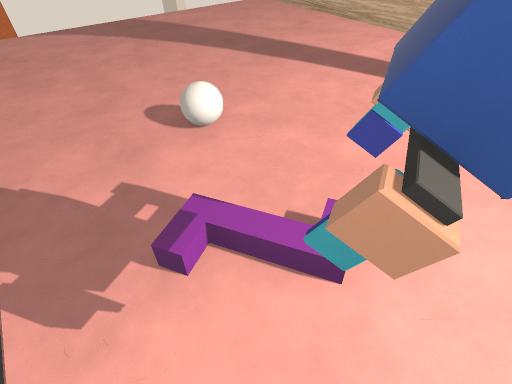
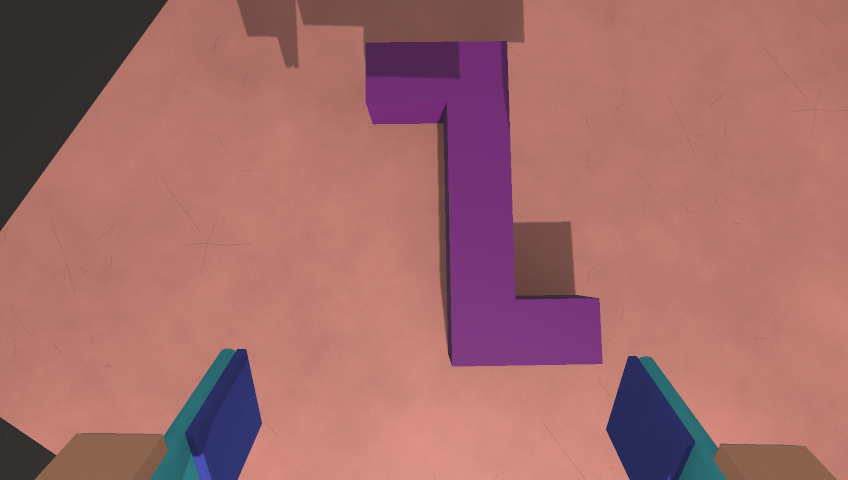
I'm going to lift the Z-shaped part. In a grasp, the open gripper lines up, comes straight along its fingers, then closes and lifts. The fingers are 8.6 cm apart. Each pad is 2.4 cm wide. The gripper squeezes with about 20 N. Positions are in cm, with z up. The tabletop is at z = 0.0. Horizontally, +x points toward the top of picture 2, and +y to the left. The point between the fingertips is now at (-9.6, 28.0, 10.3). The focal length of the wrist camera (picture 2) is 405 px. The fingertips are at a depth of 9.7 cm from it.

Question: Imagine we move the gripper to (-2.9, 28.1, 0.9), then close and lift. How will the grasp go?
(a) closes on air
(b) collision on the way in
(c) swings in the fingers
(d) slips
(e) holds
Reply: e
